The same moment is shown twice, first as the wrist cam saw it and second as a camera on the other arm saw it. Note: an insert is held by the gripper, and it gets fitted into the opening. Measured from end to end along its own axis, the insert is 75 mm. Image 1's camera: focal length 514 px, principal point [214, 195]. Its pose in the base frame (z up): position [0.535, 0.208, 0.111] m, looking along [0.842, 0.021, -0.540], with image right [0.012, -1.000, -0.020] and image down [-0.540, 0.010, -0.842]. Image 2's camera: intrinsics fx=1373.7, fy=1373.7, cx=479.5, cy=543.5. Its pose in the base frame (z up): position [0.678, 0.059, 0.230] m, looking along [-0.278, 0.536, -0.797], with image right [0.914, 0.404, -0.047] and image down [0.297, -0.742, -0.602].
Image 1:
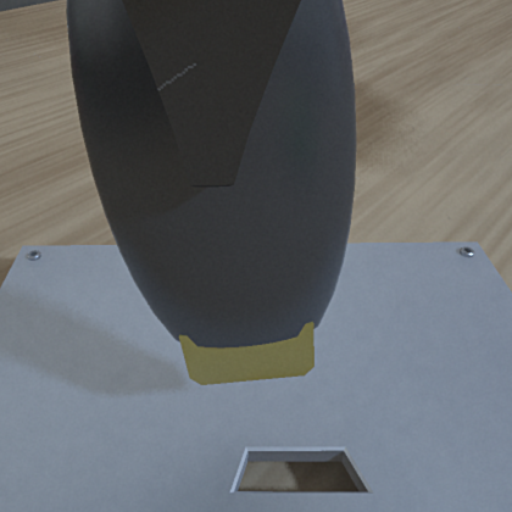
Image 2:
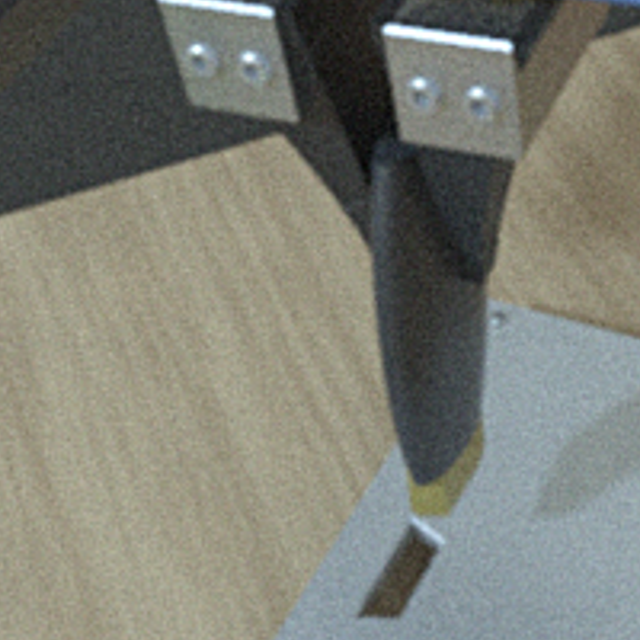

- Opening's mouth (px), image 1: [298, 468]
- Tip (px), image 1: [251, 368]
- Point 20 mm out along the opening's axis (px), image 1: [306, 405]
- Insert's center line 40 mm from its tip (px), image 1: [227, 197]
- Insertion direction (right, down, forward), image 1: [0.02, 0.84, 0.54]
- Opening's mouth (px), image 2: [402, 572]
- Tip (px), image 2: [452, 486]
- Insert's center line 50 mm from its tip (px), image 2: [431, 262]
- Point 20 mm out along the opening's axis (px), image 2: [393, 509]
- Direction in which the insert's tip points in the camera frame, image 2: [0.05, 0.69, 0.72]
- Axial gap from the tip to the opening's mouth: 19.8 mm
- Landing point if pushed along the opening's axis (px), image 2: [458, 549]
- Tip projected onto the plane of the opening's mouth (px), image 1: [249, 431]
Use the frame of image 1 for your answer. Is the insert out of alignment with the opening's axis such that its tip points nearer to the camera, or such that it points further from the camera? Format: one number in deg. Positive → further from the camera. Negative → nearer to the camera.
4
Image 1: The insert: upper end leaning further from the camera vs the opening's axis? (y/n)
No
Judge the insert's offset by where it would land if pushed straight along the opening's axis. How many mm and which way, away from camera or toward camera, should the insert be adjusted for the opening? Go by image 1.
6.5 mm toward the camera.
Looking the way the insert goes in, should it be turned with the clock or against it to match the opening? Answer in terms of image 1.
With it
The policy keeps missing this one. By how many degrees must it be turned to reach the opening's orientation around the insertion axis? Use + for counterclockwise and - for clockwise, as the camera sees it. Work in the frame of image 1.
-2°
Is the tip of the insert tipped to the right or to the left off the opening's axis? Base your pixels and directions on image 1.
Right
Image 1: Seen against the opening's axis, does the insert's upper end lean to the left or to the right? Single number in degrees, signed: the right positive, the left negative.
-6
